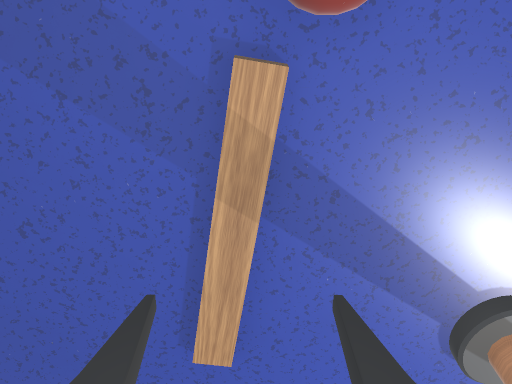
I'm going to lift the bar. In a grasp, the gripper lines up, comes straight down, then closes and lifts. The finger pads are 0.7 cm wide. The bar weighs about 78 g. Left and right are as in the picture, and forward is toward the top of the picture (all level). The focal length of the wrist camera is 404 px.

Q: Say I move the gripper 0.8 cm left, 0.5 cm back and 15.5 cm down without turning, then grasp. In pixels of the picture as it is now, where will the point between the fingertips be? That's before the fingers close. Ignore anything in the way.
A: (234, 156)

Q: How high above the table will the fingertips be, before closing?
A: 1.0 cm

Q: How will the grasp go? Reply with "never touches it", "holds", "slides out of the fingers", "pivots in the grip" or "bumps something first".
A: holds
